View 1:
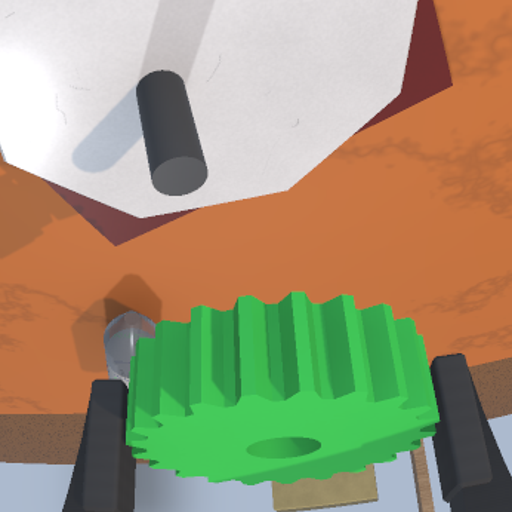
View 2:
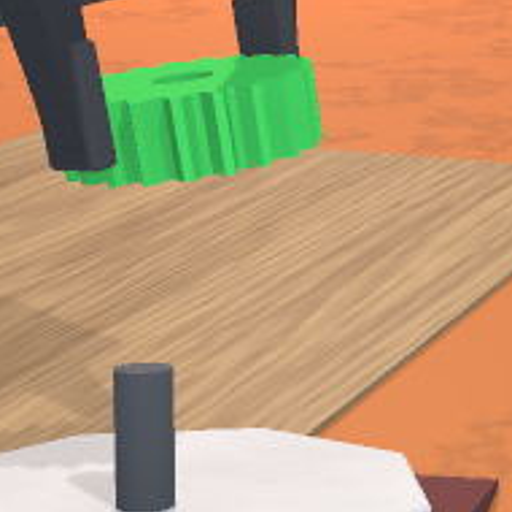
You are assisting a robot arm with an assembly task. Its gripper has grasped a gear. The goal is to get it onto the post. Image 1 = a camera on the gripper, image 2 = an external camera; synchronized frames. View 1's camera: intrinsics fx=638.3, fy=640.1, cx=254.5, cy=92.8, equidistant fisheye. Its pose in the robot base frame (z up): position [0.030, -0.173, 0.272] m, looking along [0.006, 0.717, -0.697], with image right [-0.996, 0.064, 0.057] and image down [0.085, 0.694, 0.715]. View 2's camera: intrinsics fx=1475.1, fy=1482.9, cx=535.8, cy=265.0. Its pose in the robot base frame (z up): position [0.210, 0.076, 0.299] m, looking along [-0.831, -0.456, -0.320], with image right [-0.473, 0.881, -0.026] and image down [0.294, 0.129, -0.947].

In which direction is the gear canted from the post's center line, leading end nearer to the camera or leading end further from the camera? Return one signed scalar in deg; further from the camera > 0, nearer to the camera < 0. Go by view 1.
+1
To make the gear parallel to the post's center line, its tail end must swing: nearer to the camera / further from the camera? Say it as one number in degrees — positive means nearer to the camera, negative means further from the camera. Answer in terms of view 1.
-1
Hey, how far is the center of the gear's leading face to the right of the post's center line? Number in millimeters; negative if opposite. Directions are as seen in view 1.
+6.8
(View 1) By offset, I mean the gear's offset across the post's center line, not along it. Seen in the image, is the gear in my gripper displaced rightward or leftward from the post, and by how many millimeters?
Rightward, 6.8 mm
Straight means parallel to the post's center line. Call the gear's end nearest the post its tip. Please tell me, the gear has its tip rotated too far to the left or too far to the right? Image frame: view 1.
Too far to the right.
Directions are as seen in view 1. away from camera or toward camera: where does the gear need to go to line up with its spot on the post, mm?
toward camera, 5.9 mm
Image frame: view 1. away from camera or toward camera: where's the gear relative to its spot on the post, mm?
away from camera, 5.9 mm
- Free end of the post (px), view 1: [180, 177]
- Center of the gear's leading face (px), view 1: [278, 365]
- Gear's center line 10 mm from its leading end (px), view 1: [282, 430]
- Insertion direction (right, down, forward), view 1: [-0.25, -0.64, 0.73]
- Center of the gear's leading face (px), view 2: [195, 154]
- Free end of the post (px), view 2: [143, 367]
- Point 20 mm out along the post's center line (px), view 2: [140, 245]
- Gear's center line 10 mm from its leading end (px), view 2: [185, 93]
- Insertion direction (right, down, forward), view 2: [-0.01, 0.99, 0.12]
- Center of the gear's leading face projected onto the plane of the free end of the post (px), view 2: [198, 364]
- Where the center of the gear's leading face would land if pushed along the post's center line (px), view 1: [224, 188]
